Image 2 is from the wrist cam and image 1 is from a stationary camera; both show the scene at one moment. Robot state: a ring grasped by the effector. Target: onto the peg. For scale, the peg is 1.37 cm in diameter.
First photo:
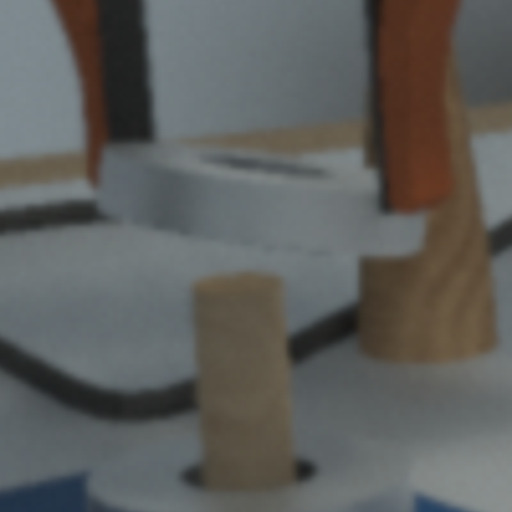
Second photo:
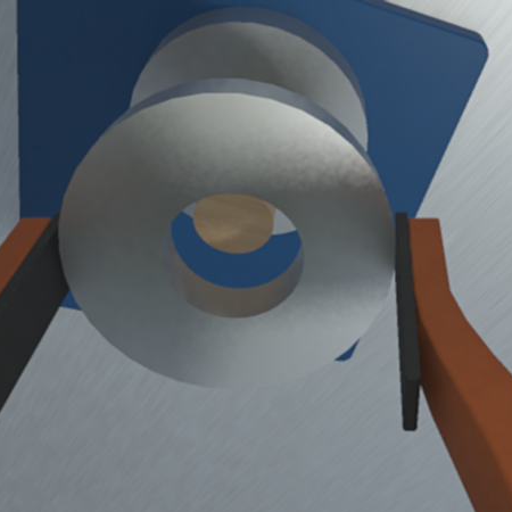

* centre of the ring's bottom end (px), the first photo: (258, 228)
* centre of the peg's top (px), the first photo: (236, 282)
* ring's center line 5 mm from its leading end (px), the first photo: (262, 195)
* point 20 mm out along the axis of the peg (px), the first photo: (228, 150)
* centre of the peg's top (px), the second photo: (233, 222)
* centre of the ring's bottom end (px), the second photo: (237, 232)
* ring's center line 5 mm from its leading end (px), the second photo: (235, 246)
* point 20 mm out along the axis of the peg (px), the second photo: (217, 300)
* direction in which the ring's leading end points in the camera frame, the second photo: [-0.12, -0.48, 0.87]
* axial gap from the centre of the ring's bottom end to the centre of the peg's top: 8 mm
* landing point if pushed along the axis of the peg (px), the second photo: (243, 205)
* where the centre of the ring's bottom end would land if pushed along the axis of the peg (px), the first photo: (261, 279)
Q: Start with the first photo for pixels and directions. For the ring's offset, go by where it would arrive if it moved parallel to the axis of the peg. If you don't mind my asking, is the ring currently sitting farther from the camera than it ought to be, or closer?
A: farther
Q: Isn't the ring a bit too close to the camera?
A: No
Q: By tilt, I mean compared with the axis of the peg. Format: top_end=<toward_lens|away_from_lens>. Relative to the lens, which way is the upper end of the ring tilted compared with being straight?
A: top_end=away_from_lens
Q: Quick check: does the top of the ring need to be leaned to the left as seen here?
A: Yes.
